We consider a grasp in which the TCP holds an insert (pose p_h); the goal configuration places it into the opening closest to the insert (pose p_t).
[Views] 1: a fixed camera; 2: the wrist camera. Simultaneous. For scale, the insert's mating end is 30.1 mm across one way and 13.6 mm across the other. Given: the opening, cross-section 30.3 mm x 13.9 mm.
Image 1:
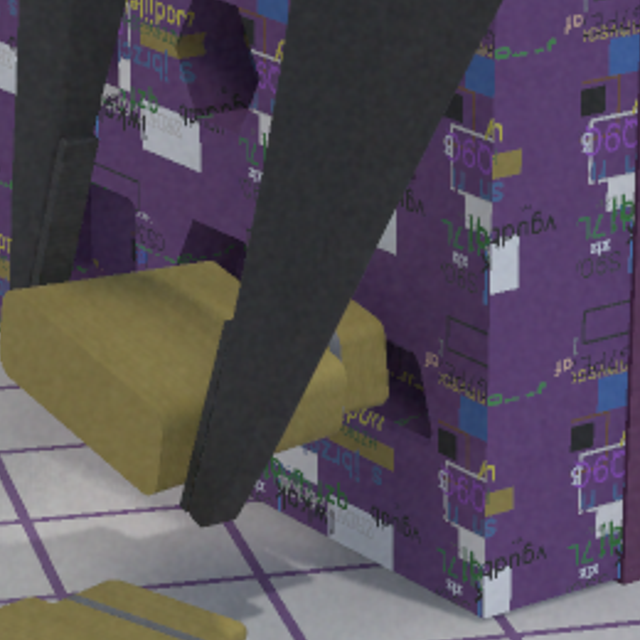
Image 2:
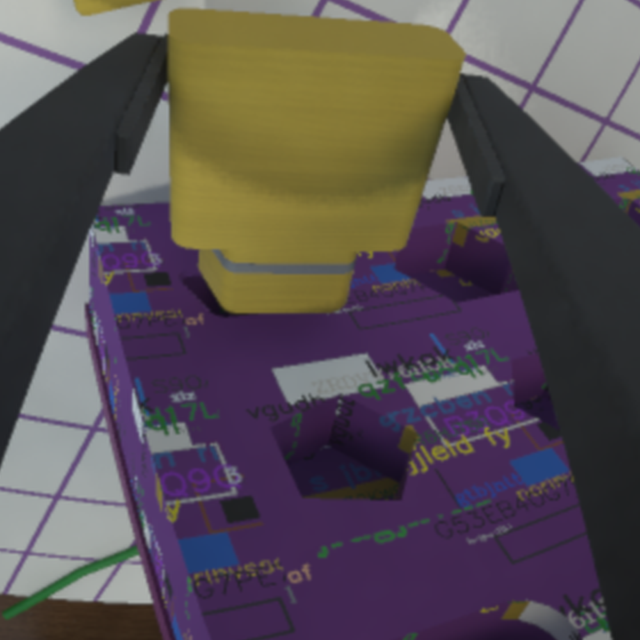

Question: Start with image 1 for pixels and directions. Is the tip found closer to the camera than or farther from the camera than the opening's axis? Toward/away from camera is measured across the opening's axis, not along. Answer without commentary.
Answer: closer
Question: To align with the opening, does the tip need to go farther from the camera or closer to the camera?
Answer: farther
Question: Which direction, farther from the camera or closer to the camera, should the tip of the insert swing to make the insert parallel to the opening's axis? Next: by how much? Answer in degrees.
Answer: 0°
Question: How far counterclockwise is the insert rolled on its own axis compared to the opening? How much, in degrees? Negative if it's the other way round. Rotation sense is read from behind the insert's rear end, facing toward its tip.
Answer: -11
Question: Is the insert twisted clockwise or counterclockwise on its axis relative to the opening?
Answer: clockwise
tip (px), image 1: (342, 329)
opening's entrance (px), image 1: (374, 377)
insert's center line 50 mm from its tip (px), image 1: (87, 389)
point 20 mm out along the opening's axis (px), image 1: (277, 401)
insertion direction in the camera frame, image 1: [0.79, -0.23, 0.57]
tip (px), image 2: (279, 290)
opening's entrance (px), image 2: (262, 286)
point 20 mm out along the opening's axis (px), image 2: (273, 205)
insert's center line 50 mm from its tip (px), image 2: (316, 43)
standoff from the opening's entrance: 7.3 mm
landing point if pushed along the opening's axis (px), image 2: (274, 319)
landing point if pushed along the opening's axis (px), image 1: (377, 321)
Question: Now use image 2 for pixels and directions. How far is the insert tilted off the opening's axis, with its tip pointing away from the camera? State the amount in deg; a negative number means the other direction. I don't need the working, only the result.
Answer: 0
